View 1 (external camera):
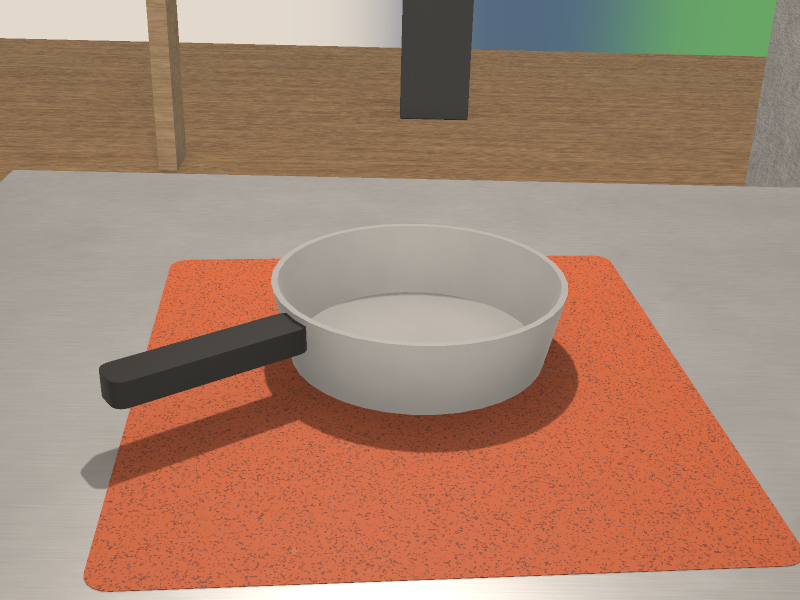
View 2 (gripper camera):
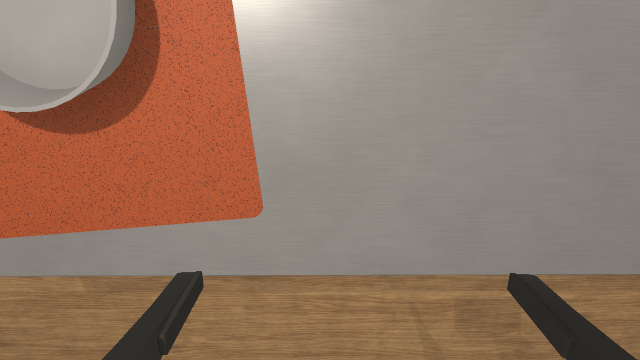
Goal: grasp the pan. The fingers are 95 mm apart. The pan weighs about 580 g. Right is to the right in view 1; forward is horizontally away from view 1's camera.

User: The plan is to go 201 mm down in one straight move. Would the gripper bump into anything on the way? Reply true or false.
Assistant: false
